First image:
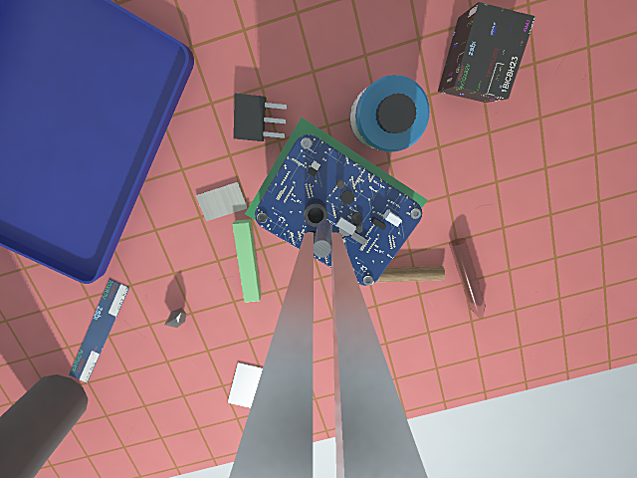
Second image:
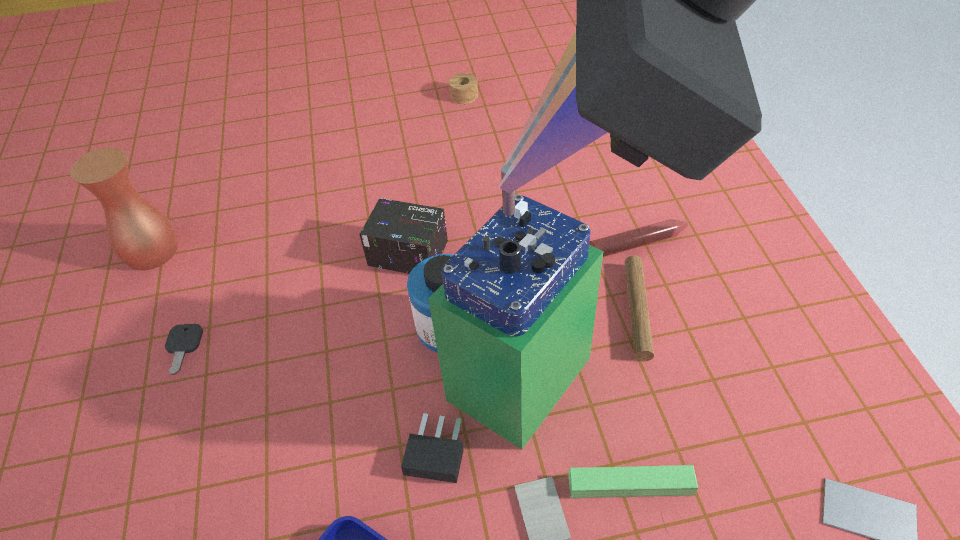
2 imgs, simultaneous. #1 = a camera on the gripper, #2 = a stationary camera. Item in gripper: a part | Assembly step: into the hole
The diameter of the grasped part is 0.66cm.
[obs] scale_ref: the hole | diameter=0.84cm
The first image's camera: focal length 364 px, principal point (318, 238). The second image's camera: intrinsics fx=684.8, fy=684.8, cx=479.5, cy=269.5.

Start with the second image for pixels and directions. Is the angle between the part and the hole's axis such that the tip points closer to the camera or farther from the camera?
farther
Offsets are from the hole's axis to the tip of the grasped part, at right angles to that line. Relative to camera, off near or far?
Far
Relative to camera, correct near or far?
Near
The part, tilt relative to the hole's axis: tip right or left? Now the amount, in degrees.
0 degrees
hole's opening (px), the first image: (315, 215)
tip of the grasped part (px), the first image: (324, 227)
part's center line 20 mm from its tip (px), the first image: (323, 240)
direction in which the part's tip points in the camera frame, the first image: [0.05, -0.28, 0.96]
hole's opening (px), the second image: (509, 247)
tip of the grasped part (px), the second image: (509, 211)
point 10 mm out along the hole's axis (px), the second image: (509, 235)
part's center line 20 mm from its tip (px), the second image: (508, 184)
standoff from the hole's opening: 24.7 mm
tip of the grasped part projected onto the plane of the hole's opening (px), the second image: (509, 242)
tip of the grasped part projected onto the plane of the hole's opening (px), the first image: (323, 215)
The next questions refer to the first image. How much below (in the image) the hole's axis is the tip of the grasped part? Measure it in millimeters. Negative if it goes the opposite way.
-0.2
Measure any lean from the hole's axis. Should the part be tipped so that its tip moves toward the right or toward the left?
Its tip should move toward the left.
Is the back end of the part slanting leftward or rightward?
It slants leftward.
